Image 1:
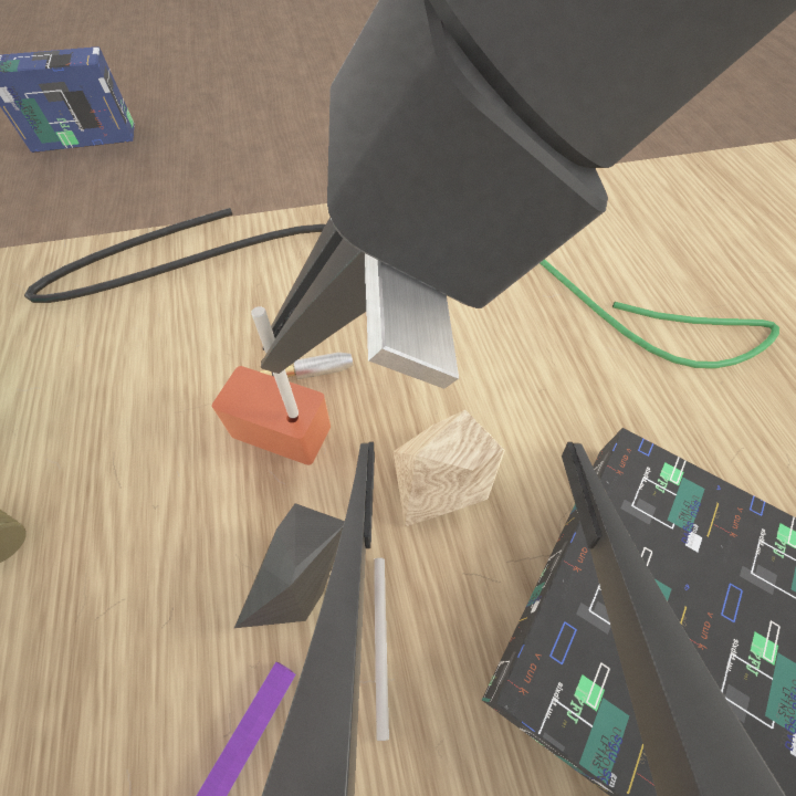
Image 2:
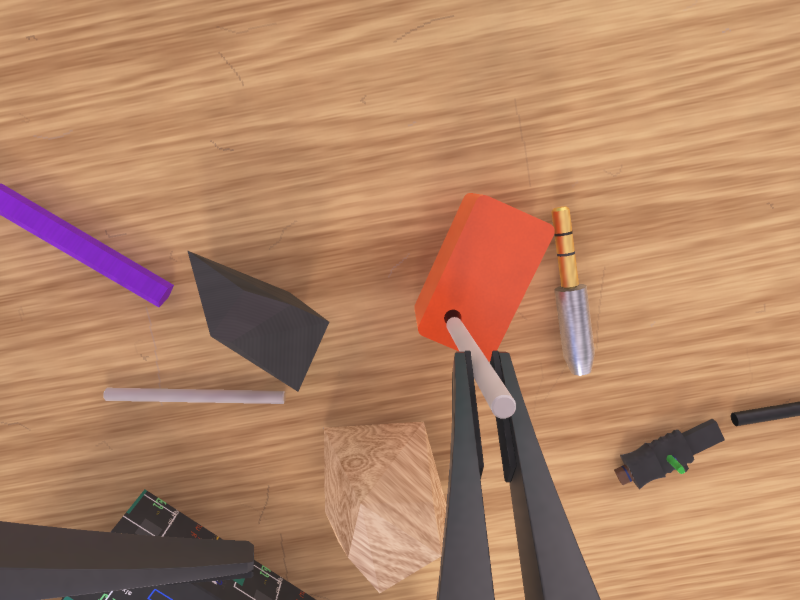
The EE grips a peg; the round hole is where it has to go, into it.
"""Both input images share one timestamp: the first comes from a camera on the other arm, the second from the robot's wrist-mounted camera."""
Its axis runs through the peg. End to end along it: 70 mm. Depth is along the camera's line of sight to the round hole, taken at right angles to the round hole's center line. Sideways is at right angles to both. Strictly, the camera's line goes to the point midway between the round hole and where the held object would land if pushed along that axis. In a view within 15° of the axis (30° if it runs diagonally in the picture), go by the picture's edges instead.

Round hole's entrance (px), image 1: (292, 417)
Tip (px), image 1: (293, 413)
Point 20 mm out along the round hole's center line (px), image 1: (284, 396)
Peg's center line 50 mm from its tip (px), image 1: (270, 347)
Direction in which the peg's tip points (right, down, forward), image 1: [-0.01, 0.54, 0.84]
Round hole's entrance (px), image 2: (452, 318)
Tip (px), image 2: (454, 324)
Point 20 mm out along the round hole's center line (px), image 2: (459, 334)
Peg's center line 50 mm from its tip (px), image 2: (484, 375)
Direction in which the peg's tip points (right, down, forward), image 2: [-0.04, -0.19, 0.98]
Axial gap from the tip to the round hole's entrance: 4.0 mm
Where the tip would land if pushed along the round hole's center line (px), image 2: (452, 321)
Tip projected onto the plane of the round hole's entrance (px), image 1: (294, 417)

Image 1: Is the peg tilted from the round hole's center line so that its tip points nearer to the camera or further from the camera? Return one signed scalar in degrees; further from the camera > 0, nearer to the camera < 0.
-2
